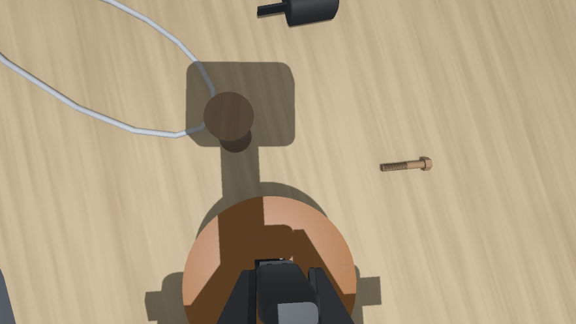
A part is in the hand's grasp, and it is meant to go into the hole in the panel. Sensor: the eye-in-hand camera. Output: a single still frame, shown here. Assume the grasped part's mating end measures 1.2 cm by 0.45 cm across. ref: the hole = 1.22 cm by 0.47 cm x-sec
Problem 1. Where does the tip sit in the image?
(276, 267)

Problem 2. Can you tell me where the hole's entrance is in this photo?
(270, 264)

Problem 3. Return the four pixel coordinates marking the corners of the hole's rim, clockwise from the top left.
(254, 259), (285, 258), (285, 270), (254, 271)

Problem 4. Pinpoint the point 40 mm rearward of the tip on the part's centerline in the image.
(287, 301)

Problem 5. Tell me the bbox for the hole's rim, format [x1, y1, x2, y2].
[254, 258, 285, 271]

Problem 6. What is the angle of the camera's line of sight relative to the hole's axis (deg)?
12°

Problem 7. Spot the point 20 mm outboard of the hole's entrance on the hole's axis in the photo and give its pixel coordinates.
(272, 277)

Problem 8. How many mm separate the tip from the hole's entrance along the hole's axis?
Can't tell exactly from nearly end-on: about 7 to 21 mm. A side view would settle it.

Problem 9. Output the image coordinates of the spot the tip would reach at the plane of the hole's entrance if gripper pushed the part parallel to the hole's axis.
(274, 261)

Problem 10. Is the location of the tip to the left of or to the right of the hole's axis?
right

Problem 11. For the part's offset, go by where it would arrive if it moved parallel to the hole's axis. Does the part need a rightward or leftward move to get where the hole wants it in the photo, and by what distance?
Leftward, 1.7 mm

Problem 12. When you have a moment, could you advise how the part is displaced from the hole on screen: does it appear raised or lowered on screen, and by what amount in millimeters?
Raised, 1.2 mm

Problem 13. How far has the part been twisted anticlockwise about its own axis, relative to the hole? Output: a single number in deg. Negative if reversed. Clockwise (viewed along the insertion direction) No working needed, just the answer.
0
